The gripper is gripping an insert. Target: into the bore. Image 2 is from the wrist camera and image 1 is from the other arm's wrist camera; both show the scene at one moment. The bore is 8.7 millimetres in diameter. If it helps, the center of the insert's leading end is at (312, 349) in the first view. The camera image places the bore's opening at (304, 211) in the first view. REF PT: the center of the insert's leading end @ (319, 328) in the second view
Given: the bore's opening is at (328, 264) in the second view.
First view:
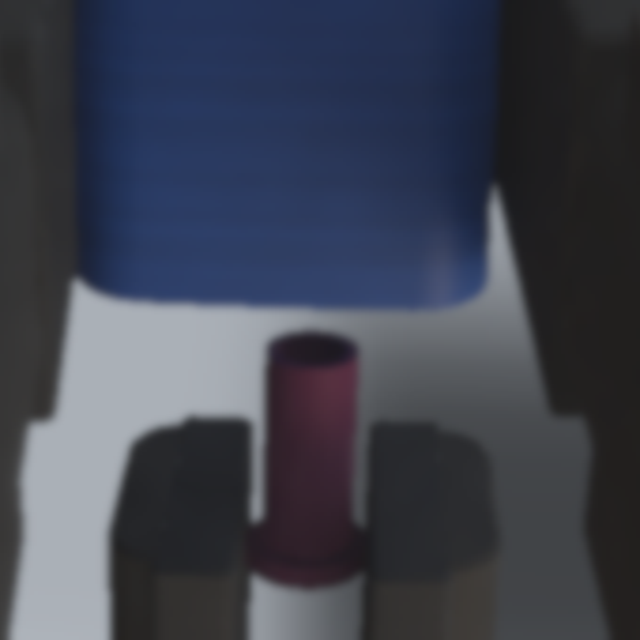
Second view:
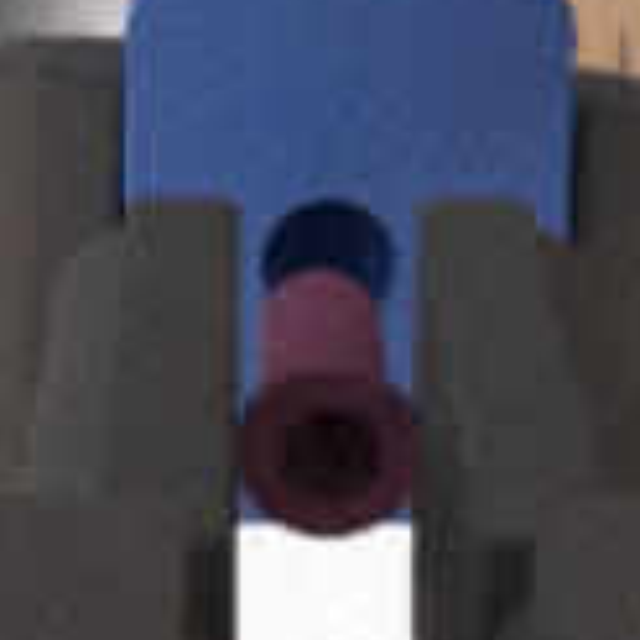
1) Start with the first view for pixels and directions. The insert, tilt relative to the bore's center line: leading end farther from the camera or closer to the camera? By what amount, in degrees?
0°
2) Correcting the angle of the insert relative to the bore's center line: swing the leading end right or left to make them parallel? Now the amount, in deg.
0°
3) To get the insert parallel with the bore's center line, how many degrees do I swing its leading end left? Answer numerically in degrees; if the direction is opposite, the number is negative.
0
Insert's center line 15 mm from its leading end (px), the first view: (306, 515)
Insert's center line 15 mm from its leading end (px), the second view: (327, 427)
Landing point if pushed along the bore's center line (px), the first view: (315, 211)
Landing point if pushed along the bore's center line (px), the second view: (315, 263)
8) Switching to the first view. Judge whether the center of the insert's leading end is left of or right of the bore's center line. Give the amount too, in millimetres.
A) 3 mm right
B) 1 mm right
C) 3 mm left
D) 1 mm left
B
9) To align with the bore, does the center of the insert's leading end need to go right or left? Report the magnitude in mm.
Left, 1 mm
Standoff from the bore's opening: 12 mm
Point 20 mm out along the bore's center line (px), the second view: (338, 383)
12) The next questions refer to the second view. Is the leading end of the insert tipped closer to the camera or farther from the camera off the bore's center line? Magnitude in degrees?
0°
